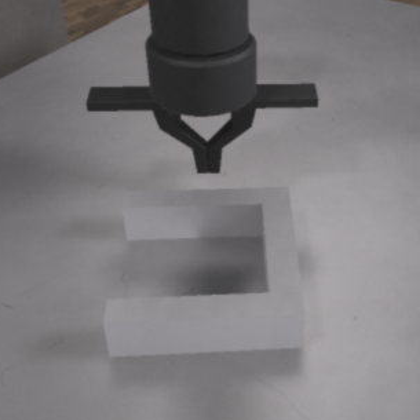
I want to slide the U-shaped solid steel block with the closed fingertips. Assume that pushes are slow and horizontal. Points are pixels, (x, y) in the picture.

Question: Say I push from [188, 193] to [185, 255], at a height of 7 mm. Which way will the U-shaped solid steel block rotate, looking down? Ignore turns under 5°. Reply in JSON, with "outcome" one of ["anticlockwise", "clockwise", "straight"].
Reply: {"outcome": "anticlockwise"}

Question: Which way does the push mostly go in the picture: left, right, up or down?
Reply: down
